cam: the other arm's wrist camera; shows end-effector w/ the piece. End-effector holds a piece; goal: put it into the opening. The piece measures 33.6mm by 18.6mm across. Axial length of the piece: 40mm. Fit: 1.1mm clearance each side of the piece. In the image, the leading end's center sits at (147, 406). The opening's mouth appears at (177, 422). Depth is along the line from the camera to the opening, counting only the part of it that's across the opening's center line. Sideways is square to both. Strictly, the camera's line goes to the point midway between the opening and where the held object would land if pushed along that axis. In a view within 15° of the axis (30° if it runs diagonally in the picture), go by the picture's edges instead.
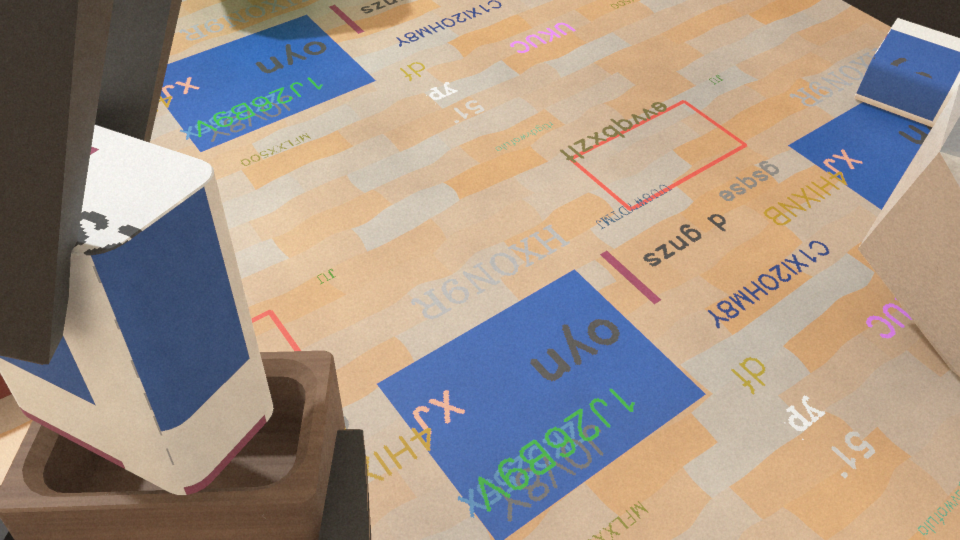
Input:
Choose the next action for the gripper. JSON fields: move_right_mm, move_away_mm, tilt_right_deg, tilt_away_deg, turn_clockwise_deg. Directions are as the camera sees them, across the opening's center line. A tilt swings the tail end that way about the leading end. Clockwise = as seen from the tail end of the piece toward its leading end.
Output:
{"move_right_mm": 2.9, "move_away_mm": 0.6, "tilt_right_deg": 0, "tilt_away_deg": 0, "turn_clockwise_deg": -30}
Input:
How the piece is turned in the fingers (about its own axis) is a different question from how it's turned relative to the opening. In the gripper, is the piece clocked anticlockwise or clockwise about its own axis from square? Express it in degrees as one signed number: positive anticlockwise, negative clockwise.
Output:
-30
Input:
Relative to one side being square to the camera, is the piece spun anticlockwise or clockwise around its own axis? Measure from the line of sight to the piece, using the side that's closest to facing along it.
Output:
anticlockwise
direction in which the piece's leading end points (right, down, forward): [0.00, 0.76, 0.65]
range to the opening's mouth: 13.0 cm
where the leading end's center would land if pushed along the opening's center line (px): (158, 432)
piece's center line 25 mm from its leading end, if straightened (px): (93, 271)
